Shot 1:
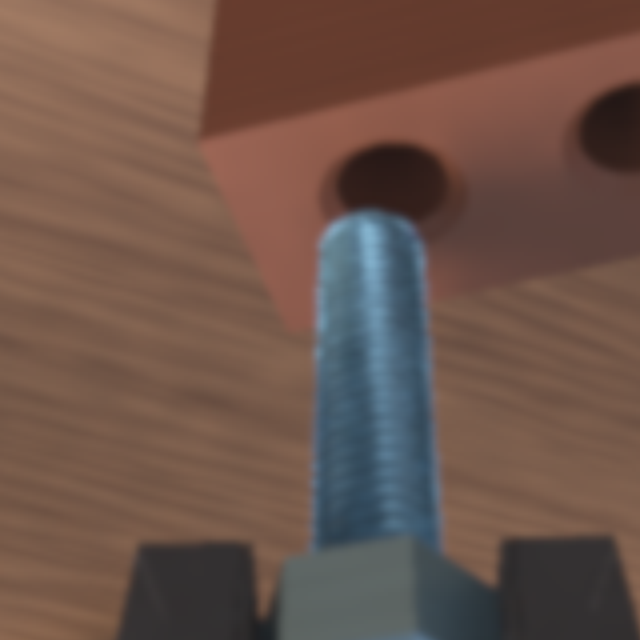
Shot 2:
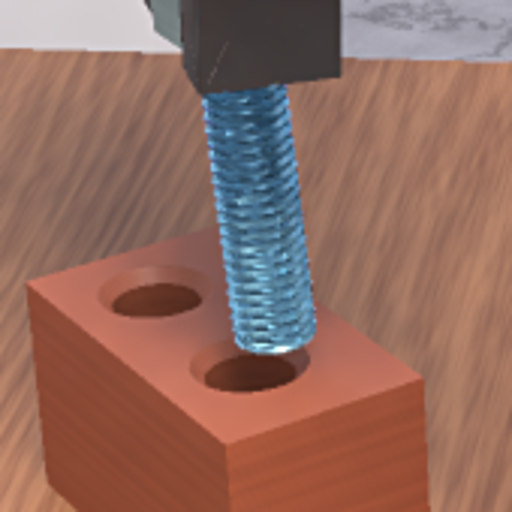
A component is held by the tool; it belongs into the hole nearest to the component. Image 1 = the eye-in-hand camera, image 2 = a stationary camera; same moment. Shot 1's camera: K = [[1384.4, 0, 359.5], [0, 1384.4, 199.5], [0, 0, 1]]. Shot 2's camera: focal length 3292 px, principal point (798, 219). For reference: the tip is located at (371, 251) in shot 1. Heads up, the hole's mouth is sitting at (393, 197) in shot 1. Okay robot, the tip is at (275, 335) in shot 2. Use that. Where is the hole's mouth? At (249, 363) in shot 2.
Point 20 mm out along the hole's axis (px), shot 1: (399, 324)
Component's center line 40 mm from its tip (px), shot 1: (376, 536)
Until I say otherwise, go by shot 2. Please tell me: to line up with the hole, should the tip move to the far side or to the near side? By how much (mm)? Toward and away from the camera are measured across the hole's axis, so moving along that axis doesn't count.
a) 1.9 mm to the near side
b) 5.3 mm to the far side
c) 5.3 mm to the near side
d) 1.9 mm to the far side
d
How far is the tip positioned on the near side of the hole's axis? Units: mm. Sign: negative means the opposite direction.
+1.9
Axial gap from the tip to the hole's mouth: 5.2 mm
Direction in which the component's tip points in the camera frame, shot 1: [-0.01, -0.61, 0.79]
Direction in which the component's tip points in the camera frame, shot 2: [0.04, 0.89, 0.46]
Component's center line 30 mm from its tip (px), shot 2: (251, 145)
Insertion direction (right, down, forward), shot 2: [-0.01, 0.90, 0.44]
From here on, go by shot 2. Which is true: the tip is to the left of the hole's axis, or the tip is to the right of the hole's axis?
Right
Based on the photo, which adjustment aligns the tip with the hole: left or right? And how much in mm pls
Left, 3.9 mm
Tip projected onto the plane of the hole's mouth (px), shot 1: (370, 220)
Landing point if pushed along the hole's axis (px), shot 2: (278, 367)
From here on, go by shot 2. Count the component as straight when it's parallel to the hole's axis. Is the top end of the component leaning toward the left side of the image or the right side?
Left side
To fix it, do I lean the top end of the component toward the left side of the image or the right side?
Right side
